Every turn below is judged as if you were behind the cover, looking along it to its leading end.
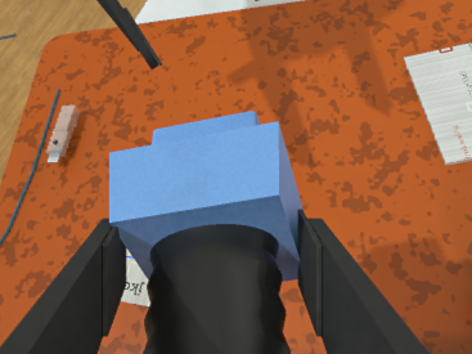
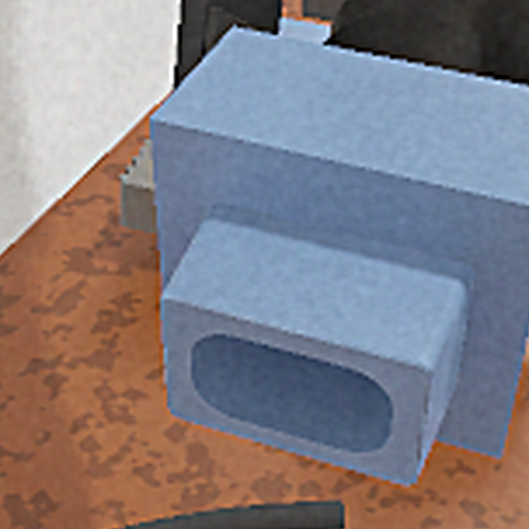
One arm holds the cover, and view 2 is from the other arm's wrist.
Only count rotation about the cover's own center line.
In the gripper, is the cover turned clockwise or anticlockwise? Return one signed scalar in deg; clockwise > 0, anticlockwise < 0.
-15
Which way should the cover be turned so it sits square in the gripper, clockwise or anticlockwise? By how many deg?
15° clockwise
